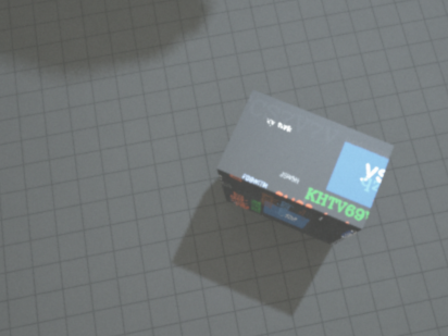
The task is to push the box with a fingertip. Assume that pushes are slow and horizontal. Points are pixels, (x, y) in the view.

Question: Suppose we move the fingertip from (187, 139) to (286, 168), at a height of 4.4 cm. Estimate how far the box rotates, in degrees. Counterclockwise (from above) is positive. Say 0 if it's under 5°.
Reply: 0
